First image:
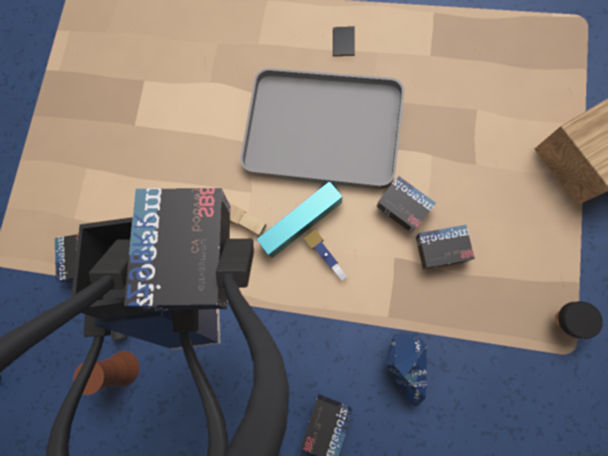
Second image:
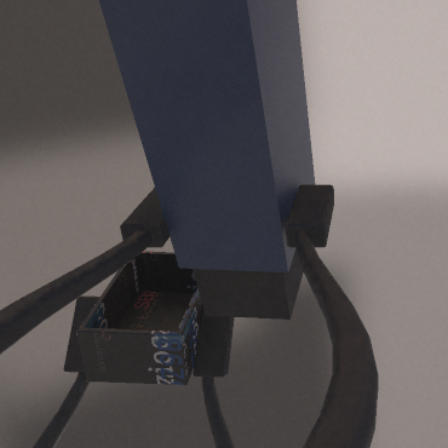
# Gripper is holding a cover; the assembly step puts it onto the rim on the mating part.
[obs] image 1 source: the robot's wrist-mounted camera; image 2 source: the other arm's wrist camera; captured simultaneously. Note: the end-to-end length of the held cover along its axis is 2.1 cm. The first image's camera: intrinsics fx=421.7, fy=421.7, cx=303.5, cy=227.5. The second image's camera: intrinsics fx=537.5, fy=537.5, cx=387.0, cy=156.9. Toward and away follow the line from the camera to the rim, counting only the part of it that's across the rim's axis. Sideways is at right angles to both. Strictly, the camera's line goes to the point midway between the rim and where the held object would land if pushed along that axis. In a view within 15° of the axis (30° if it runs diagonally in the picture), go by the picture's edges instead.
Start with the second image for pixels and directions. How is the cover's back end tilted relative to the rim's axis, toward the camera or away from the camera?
toward
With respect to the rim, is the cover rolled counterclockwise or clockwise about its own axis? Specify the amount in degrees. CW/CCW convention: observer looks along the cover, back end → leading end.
clockwise, 6°
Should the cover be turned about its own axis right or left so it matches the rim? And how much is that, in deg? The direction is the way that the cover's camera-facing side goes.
left, 6°
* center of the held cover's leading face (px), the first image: (189, 256)
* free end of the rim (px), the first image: (105, 260)
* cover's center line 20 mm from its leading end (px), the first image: (176, 245)
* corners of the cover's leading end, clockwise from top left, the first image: (154, 206), (230, 206), (227, 309), (146, 310)
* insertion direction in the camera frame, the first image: [0.09, 0.38, 0.92]
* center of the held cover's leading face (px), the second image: (154, 288)
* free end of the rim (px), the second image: (263, 274)
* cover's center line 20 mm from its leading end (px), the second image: (159, 332)
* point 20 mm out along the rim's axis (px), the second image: (271, 313)
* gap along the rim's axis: 4.3 mm
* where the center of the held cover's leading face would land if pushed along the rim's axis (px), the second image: (151, 279)
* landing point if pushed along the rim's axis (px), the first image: (193, 259)
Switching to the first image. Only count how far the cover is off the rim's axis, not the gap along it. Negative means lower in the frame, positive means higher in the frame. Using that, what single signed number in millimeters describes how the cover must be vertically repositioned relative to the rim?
-21.1 mm
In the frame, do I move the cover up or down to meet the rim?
down
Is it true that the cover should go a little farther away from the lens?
Yes
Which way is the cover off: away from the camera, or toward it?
toward
